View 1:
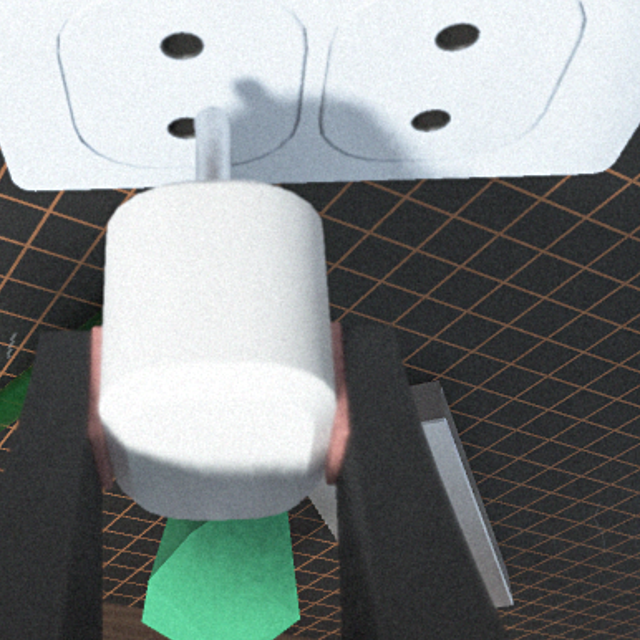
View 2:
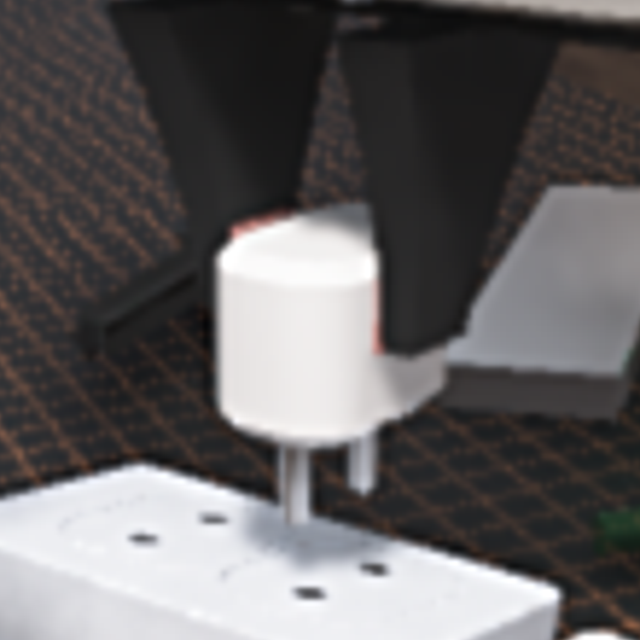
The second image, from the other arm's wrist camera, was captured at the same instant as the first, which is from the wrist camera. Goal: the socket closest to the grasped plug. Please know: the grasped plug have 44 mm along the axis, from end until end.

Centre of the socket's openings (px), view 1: (184, 89)
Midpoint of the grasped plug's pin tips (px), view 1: (213, 164)
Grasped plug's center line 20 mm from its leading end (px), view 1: (215, 289)
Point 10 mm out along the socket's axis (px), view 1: (185, 151)
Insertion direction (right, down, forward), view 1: [-0.02, -0.93, 0.36]
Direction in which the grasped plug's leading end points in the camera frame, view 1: [-0.01, -0.88, 0.48]
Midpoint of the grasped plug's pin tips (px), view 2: (329, 503)
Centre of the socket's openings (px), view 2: (343, 581)
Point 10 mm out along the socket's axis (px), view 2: (349, 523)
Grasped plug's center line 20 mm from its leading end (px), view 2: (333, 386)
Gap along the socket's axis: 0.0126 m
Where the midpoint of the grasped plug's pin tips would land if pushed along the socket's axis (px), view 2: (322, 576)
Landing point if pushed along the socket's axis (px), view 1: (210, 85)
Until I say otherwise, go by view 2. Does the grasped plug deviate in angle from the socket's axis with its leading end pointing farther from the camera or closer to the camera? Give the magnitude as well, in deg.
7 degrees farther
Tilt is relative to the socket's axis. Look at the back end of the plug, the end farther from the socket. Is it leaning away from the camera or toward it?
Toward it
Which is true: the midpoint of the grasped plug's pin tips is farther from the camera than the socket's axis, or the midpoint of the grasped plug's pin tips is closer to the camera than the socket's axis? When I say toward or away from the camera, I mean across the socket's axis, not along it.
Farther
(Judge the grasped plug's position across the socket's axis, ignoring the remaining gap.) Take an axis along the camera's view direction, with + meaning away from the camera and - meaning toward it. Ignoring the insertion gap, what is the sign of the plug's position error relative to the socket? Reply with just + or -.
+
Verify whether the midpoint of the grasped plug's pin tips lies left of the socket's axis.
Yes
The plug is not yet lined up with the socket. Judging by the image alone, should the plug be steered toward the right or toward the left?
Toward the right
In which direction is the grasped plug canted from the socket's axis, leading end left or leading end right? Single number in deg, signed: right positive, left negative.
4
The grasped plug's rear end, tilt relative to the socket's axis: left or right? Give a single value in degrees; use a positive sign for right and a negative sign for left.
-4
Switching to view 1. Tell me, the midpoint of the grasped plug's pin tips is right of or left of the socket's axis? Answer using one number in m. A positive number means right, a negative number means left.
0.0037
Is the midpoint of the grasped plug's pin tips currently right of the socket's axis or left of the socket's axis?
Right
